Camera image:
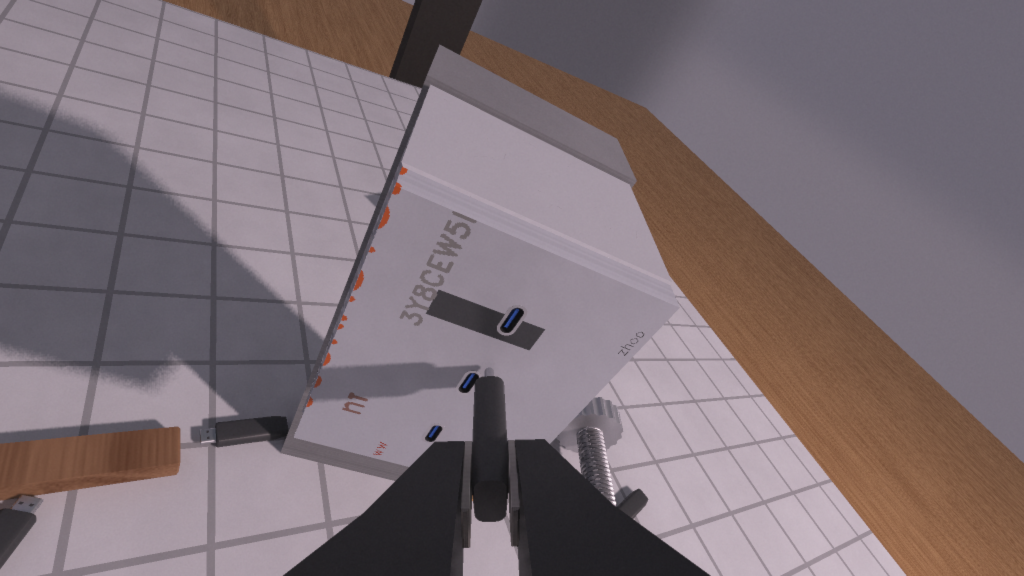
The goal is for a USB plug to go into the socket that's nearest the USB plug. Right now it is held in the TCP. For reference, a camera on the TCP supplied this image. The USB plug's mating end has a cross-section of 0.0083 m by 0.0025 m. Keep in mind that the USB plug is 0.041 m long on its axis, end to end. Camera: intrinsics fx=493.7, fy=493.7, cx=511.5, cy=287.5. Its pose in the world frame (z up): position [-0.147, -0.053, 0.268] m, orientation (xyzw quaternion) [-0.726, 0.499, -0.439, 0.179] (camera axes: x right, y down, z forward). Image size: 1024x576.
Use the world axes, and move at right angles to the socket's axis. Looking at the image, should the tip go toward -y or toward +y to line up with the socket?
+y

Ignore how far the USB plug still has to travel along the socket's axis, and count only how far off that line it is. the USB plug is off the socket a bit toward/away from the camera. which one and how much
toward, 4 mm
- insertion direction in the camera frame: [-0.01, -0.63, 0.78]
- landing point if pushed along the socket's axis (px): (489, 373)

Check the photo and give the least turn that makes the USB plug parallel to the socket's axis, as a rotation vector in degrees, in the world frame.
[2, -15, 5]
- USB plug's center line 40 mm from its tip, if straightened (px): (485, 531)

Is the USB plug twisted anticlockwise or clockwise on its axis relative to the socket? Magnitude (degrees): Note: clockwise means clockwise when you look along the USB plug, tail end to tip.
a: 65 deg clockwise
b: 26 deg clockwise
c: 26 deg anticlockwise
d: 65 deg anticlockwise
c
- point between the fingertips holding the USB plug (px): (489, 457)
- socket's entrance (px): (468, 383)
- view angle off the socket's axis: 50 deg

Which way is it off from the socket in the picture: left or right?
Right

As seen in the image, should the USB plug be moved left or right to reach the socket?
Left
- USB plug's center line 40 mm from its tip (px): (490, 497)
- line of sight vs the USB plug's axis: 34 deg

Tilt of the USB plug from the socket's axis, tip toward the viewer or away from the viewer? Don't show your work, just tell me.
away

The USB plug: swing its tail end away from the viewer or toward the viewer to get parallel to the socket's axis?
away
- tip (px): (489, 380)
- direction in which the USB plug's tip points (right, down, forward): [-0.05, -0.39, 0.92]

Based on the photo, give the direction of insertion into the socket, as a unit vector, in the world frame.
[0.99, 0.15, 0.00]
